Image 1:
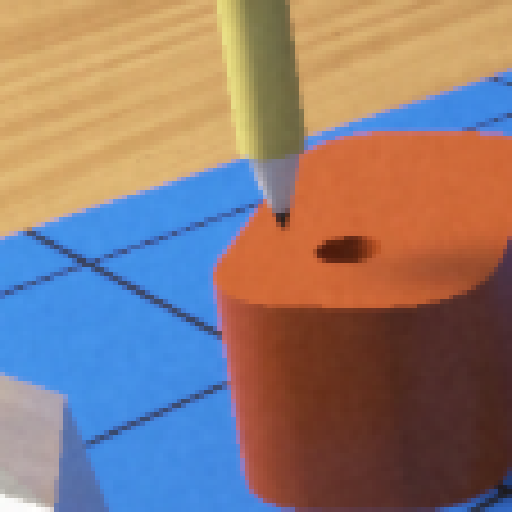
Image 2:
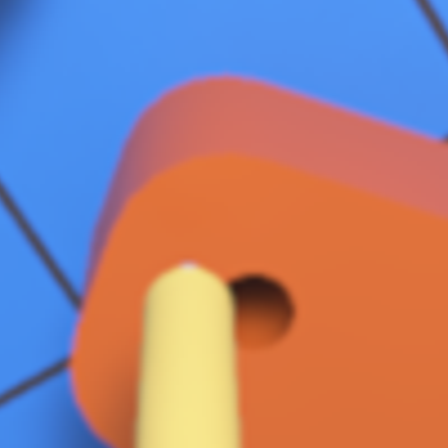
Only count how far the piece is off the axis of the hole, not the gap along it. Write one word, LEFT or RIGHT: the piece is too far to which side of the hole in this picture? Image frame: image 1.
LEFT
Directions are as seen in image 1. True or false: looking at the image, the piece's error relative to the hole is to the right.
False
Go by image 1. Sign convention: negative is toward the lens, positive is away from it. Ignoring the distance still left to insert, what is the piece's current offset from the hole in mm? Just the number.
-6
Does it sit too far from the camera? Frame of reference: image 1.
No.
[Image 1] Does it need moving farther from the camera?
Yes.
